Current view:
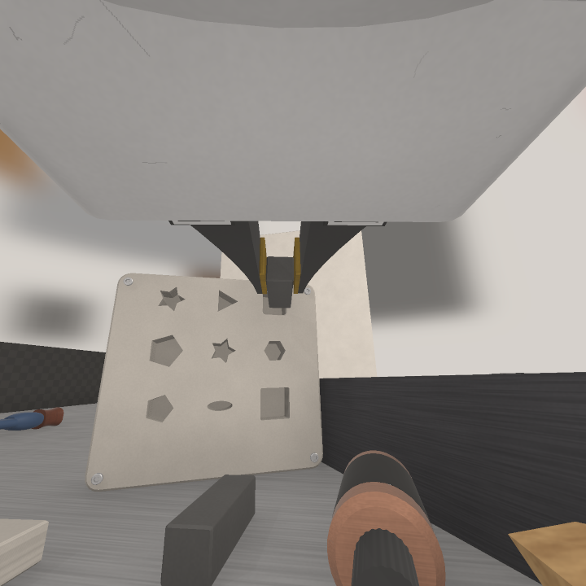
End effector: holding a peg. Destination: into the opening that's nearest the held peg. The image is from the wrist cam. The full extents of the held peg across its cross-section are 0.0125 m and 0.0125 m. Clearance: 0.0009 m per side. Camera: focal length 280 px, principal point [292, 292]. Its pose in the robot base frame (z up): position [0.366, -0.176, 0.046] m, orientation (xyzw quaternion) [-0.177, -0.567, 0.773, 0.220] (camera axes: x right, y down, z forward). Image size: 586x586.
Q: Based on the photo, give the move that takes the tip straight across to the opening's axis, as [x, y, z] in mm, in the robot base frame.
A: [1.7, -0.6, -1.0]
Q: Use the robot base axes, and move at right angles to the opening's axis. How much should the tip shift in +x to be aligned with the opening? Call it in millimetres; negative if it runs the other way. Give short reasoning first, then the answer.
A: Move right ≈ -1.8 mm, along [-0.95, 0.32, -0.02]
Move down in the image ≈ 1.1 mm, along [0.02, -0.01, -1.00]
x: -1.8 × -0.95 + 1.1 × 0.02 = 1.7 mm
Final answer: 1.7
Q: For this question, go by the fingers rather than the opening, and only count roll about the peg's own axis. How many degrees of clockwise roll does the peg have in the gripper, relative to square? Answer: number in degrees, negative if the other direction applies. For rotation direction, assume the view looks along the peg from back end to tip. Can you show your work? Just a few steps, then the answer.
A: Across its tip, its midline runs from [270, 297] to [289, 298]
Square in the fingers, that would run from [270, 298] to [289, 298]
So it's rolled about 2° clockwise
Final answer: 2
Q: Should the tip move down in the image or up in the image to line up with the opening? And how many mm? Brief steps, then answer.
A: Tip at [280, 298], opening at [274, 303]
Gap along the axis ≈ 7.6 mm
Pushed straight in, it lands at [277, 301]
Its miss has a component of 1.7 px up in the image
Scale that way ≈ 1.6 px/mm
Offset = 1.7 / 1.6 = 1.1 mm
Final answer: Down, 1.1 mm
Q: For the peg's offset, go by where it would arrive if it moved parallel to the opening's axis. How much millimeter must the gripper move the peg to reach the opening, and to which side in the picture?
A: 1.8 mm to the left
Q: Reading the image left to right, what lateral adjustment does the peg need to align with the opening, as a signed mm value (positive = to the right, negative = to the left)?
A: -1.8 mm
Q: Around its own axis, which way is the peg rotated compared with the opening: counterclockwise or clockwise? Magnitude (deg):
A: Clockwise, 3 deg
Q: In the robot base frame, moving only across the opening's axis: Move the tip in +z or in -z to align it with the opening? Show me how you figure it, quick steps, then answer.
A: Move right ≈ -1.8 mm, along [-0.95, 0.32, -0.02]
Move down in the image ≈ 1.1 mm, along [0.02, -0.01, -1.00]
z: -1.8 × -0.02 + 1.1 × -1.0 = -1.1 mm
Final answer: -z
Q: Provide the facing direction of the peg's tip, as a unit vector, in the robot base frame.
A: [-0.50, -0.86, -0.08]
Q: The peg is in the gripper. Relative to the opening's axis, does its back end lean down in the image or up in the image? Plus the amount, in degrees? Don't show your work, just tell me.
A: Up, 4 deg
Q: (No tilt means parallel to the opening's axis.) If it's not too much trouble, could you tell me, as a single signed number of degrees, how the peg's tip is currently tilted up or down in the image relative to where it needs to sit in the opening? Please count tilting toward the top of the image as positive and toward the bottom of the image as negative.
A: -4°
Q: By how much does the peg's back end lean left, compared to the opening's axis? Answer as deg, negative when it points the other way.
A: 12
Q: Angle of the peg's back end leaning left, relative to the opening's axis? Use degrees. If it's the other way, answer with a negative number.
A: 12
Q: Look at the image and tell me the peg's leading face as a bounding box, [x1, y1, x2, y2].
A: [269, 288, 290, 307]
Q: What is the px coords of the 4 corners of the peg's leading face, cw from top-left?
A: [270, 288], [290, 289], [289, 307], [269, 307]
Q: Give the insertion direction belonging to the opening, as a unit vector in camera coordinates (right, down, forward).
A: [-0.25, 0.29, 0.92]
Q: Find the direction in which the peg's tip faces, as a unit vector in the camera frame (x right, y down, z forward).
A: [-0.04, 0.37, 0.93]
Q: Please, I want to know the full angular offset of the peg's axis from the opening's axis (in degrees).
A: 13 deg
